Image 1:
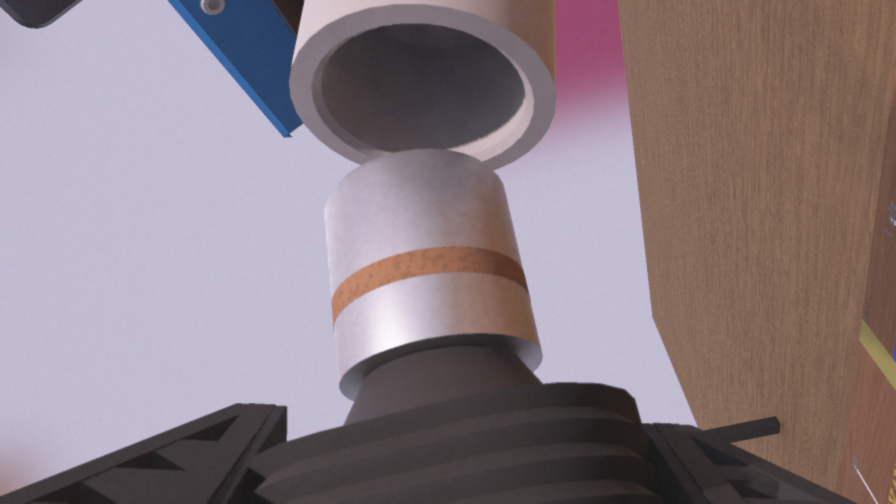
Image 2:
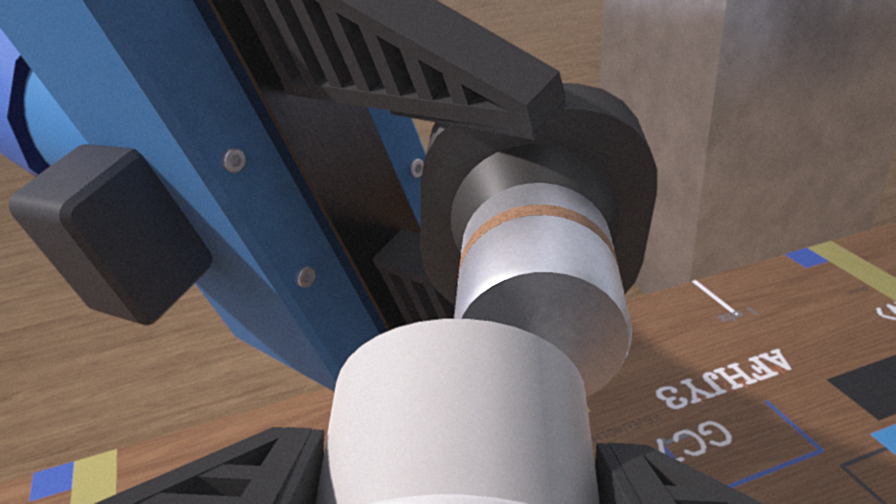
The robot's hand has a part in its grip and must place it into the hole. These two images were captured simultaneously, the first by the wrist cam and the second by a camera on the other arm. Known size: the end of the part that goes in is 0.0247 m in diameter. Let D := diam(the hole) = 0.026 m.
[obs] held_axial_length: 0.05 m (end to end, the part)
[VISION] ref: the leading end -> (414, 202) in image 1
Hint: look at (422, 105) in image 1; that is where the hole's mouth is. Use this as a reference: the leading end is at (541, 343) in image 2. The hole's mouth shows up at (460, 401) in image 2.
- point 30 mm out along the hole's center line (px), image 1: (402, 325)
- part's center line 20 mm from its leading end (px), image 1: (436, 336)
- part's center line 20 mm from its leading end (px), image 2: (537, 266)
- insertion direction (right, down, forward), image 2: [-0.03, 0.69, -0.72]
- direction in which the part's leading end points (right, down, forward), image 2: [-0.07, 0.53, -0.85]
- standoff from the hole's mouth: 7.0 mm
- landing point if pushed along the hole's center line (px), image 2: (545, 385)
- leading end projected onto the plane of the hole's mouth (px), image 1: (418, 159)
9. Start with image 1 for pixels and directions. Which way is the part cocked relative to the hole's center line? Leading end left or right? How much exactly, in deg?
12° left
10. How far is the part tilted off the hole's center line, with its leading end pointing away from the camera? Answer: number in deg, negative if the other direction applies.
2
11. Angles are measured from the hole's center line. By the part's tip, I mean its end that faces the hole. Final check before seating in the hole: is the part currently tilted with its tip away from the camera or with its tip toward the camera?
It is tilted with its tip 2° away from the camera.
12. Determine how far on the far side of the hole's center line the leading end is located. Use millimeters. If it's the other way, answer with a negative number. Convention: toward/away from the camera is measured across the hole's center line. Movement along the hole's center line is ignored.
11.8
